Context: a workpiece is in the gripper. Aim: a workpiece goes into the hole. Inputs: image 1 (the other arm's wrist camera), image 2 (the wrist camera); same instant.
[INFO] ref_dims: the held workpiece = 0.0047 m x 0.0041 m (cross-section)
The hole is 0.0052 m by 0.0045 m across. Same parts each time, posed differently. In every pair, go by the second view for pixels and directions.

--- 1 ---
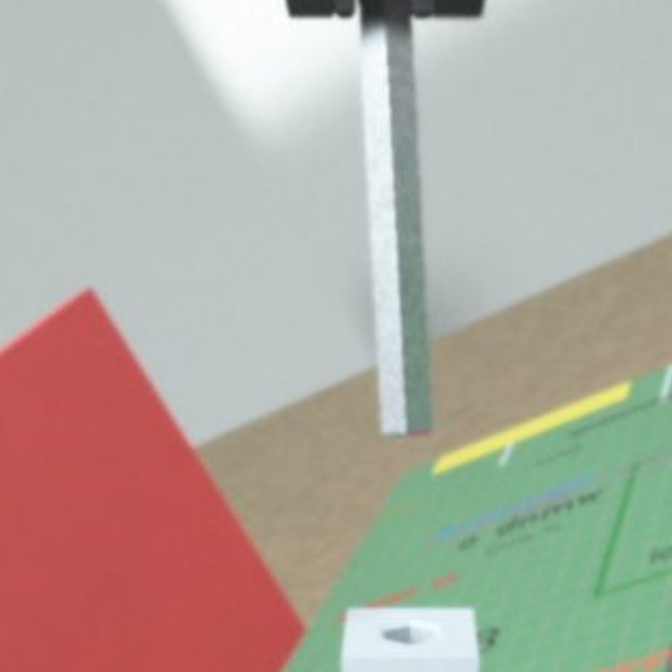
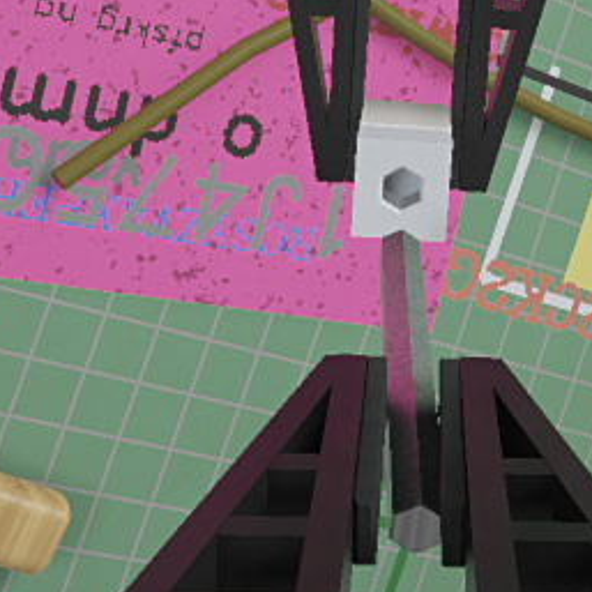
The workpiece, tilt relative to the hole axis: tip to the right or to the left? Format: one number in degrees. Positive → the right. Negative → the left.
-3

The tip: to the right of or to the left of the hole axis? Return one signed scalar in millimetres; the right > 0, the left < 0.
0.2

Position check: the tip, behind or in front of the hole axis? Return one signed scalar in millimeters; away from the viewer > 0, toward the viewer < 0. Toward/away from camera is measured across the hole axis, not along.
1.9

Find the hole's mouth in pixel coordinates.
(401, 190)

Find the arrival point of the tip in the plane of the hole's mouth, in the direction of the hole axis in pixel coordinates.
(402, 205)

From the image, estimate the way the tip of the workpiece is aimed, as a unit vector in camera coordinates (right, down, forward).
[-0.05, -0.27, 0.96]

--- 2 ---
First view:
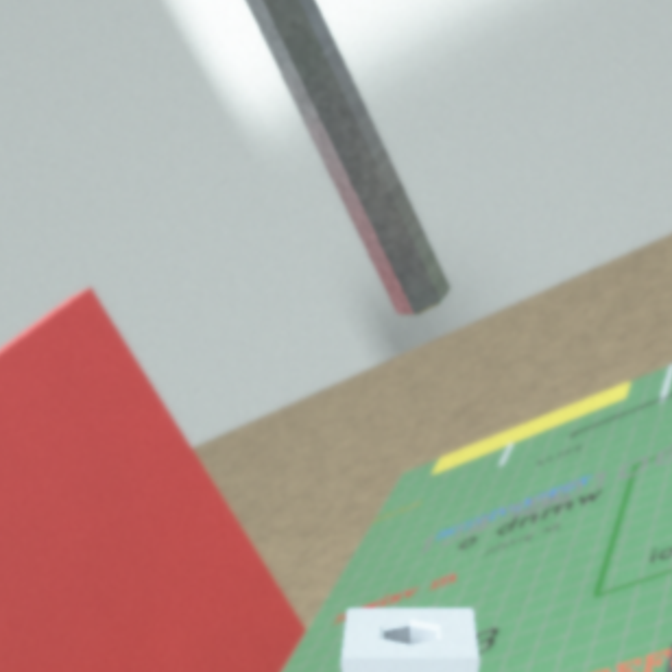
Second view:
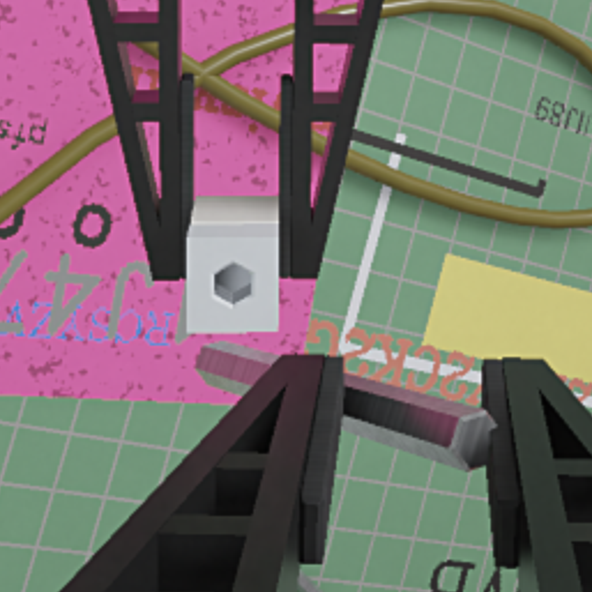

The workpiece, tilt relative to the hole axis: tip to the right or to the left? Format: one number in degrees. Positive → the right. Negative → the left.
-24

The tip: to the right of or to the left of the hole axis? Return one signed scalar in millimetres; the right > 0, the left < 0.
-1.2

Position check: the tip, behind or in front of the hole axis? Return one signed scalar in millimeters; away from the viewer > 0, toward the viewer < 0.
0.3

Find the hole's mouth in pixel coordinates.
(232, 285)

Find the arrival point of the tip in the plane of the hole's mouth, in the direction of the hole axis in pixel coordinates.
(222, 286)

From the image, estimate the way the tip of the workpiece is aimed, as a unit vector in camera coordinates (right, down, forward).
[-0.51, 0.07, 0.86]

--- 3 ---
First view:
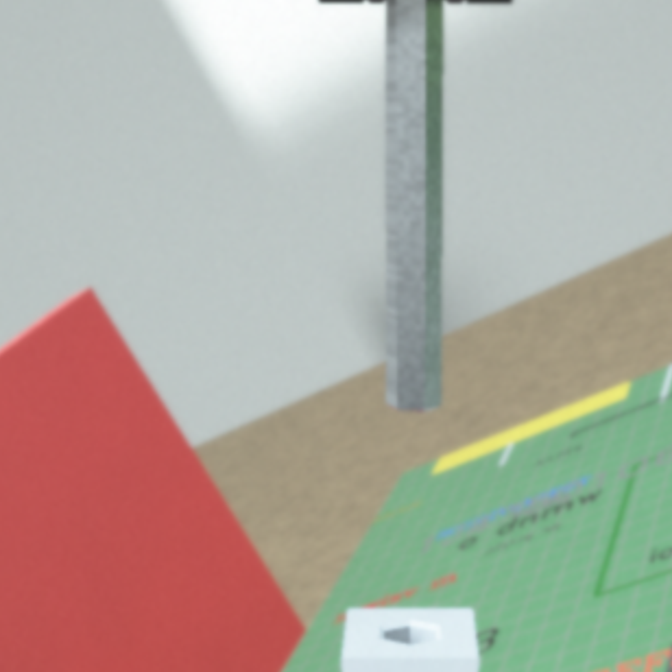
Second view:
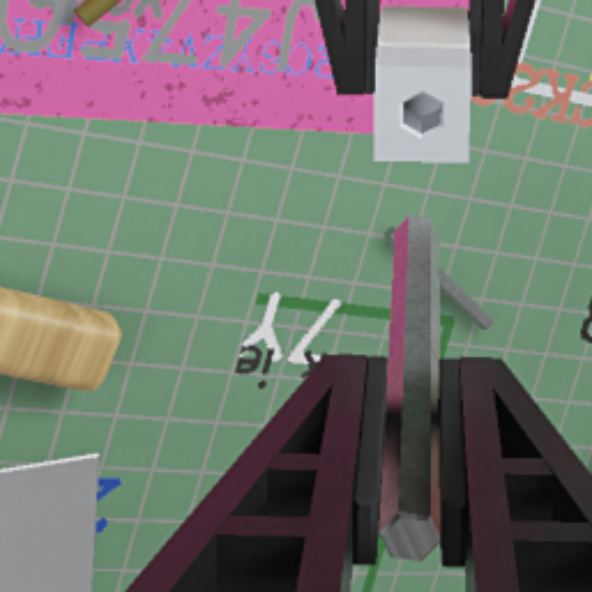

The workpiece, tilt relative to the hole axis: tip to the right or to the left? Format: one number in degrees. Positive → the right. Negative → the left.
0

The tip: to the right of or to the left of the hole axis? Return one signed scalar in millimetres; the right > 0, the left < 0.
-0.3

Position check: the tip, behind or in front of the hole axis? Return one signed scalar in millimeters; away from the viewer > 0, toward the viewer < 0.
6.1

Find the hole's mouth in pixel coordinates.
(422, 114)

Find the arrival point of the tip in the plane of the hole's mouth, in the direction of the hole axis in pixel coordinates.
(418, 163)

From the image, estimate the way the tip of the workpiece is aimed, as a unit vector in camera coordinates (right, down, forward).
[0.00, -0.32, 0.95]

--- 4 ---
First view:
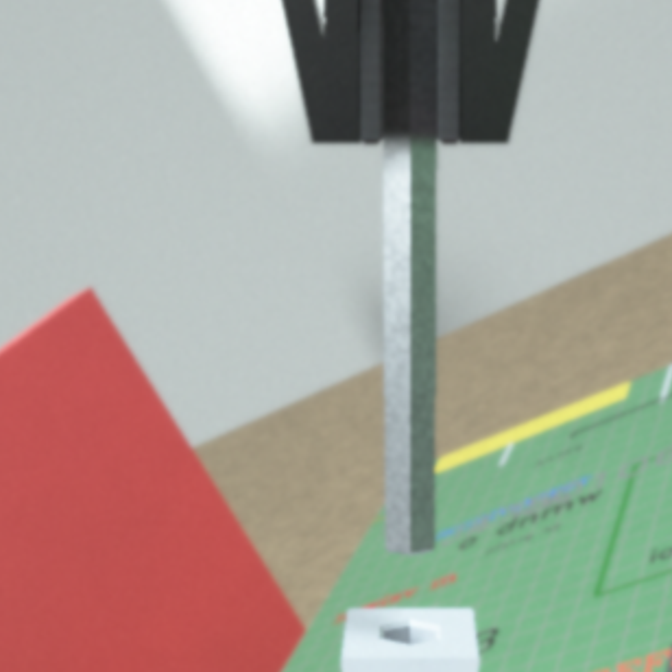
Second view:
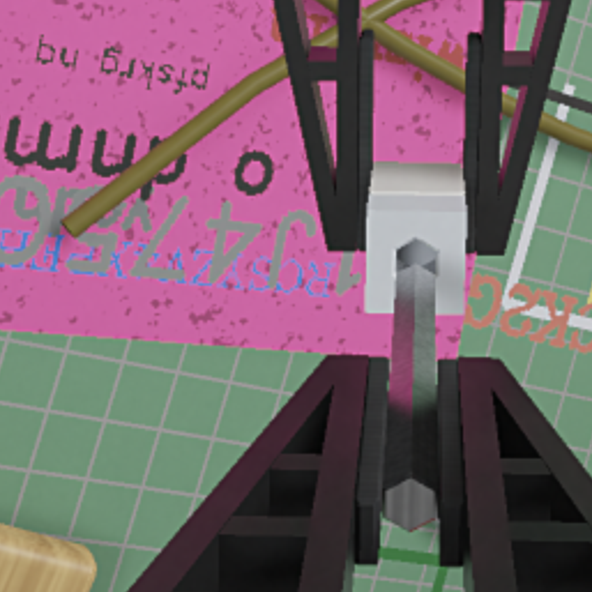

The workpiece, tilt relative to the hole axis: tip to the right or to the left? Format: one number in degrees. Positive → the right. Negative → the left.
0

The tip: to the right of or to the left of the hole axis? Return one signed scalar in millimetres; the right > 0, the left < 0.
0.0

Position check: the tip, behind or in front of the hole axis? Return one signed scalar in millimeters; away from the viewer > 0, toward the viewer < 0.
0.0

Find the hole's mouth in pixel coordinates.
(415, 262)

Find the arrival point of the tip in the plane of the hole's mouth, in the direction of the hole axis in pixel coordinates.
(415, 262)

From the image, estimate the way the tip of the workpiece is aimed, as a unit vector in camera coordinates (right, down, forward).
[-0.01, -0.15, 0.99]

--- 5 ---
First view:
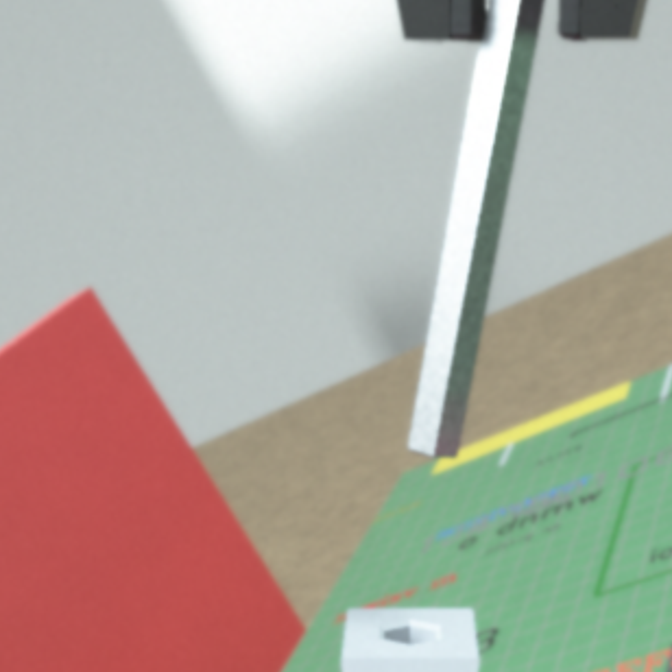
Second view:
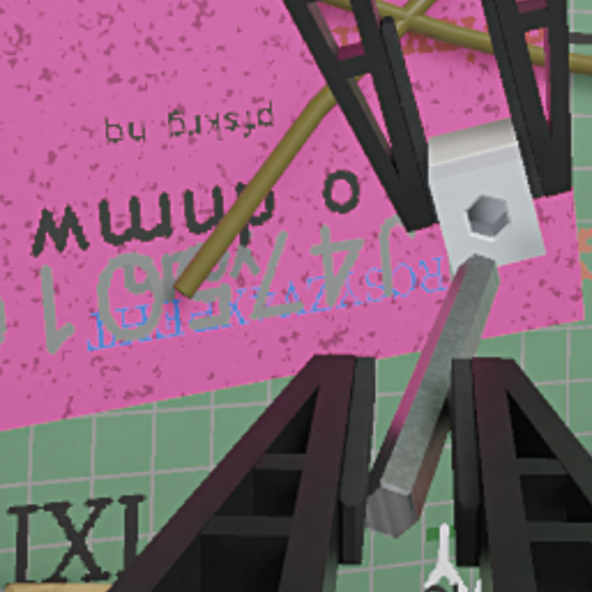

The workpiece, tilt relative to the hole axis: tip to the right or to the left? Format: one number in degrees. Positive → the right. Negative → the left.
10

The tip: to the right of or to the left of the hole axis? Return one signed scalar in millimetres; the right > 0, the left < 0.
-1.7

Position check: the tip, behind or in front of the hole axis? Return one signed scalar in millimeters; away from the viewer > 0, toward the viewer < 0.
1.4

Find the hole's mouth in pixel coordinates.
(487, 218)

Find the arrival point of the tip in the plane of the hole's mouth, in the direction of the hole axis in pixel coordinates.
(474, 231)

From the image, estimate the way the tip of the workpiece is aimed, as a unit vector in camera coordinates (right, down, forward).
[0.16, -0.19, 0.97]

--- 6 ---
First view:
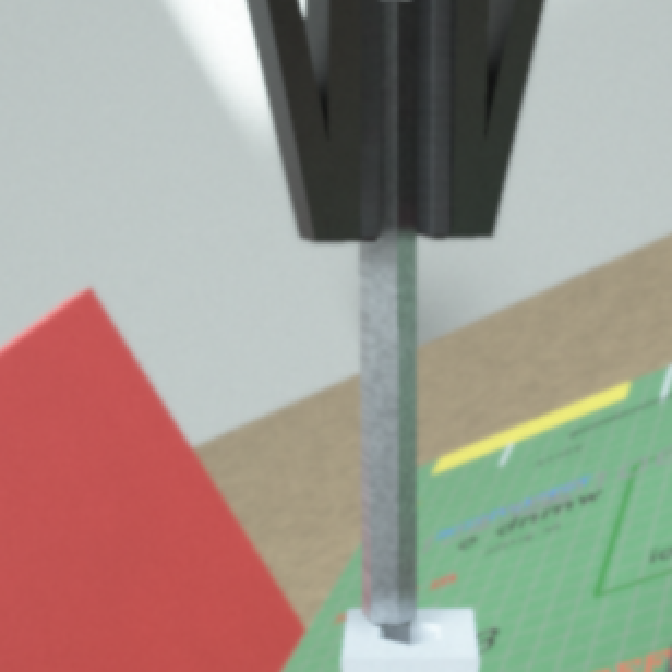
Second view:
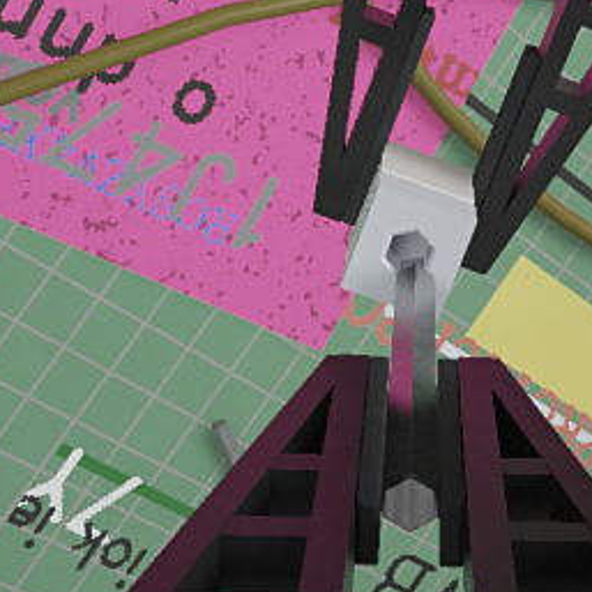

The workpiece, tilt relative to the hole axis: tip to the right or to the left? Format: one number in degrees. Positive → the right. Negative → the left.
0

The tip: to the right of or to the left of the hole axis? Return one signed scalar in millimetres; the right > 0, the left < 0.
0.8

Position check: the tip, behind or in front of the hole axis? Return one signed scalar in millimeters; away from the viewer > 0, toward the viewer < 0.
3.2

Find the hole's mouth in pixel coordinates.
(408, 254)

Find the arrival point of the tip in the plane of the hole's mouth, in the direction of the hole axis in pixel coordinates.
(415, 283)

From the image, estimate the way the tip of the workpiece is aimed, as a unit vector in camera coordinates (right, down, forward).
[-0.01, -0.15, 0.99]
